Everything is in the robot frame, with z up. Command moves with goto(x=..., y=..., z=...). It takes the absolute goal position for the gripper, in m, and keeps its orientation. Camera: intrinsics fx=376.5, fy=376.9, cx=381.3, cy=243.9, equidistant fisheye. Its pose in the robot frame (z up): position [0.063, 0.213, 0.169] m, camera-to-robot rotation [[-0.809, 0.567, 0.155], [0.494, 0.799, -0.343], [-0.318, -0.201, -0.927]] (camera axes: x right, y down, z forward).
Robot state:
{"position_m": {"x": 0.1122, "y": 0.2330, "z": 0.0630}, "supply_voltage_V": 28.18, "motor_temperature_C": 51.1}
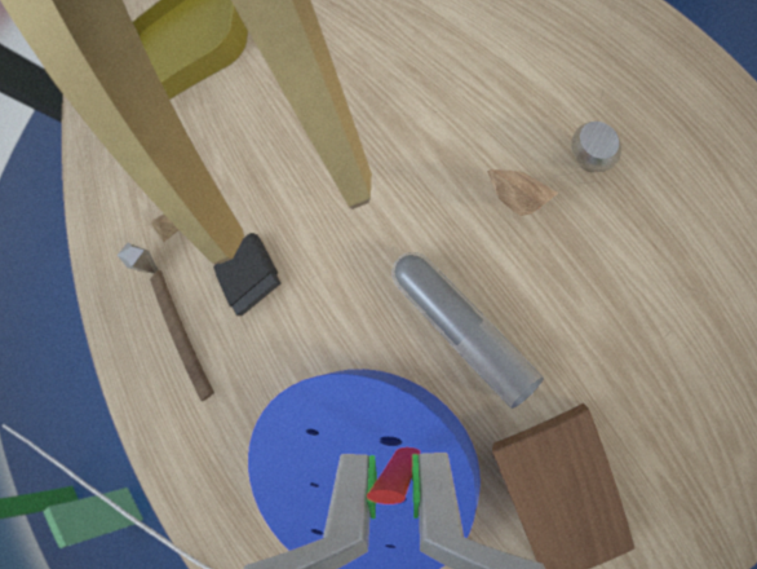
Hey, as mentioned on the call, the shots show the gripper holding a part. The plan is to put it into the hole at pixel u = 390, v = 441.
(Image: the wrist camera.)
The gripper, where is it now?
{"x": 0.1122, "y": 0.2330, "z": 0.0630}
